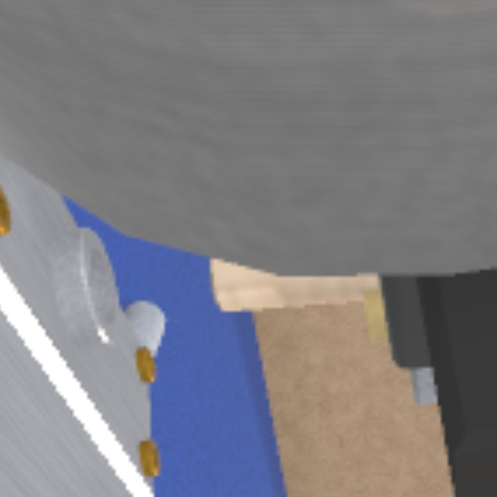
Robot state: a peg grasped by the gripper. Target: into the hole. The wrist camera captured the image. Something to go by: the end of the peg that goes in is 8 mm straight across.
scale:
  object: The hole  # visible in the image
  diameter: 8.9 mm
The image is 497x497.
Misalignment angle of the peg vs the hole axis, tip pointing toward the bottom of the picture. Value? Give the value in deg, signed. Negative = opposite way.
-3

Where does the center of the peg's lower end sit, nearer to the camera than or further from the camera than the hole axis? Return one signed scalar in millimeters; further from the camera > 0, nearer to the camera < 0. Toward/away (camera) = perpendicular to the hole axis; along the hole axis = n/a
1.2

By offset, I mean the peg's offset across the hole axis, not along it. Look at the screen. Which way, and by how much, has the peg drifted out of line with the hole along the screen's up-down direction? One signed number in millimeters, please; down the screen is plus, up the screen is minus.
+1.0 mm

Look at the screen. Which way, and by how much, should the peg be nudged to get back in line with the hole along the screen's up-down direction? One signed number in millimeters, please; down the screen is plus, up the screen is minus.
-1.0 mm
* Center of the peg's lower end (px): (217, 278)
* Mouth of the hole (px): (103, 286)
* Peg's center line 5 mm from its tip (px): (258, 275)
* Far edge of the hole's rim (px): (112, 285)
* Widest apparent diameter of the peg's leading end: 60 px
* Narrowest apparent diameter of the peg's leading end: 14 px
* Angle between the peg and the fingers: 87 degrees
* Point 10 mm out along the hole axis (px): (188, 274)
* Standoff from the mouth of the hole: 13.1 mm
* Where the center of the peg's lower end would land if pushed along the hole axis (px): (107, 294)
